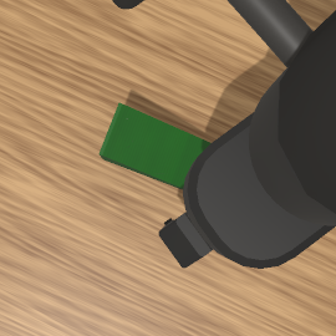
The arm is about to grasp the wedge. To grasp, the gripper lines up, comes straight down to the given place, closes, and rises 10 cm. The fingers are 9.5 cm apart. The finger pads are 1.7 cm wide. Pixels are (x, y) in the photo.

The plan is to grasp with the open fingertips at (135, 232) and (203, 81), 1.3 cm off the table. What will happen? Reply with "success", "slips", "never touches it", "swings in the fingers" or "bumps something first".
success
